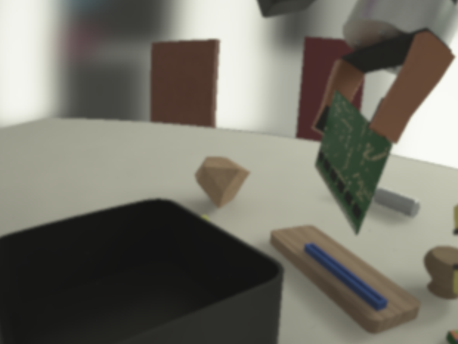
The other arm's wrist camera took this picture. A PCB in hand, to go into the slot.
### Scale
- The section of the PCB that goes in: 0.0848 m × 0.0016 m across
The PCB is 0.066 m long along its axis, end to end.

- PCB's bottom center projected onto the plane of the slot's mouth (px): [326, 254]
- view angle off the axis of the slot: 62 degrees
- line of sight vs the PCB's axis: 59 degrees
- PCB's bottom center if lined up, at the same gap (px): [351, 209]
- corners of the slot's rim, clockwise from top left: [309, 245], [312, 244], [382, 299], [378, 300]
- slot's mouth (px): [342, 269]
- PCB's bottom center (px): [333, 196]
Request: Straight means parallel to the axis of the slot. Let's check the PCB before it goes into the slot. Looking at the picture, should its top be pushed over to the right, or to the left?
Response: Left
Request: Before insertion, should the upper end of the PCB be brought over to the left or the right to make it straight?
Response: left
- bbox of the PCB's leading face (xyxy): [314, 167, 356, 233]
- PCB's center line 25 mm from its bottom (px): [343, 167]
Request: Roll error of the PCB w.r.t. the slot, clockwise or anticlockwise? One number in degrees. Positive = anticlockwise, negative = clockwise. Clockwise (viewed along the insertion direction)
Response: -11
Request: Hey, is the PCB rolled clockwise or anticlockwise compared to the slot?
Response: clockwise
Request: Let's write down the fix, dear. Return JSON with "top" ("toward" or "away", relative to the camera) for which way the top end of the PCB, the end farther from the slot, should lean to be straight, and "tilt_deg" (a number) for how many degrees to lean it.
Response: {"top": "away", "tilt_deg": 14}
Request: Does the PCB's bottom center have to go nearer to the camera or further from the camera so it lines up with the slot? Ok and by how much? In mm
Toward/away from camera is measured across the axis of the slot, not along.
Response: Can't tell exactly from this view: probably between 23 mm nearer and 13 mm nearer. A closer look or another angle would help.
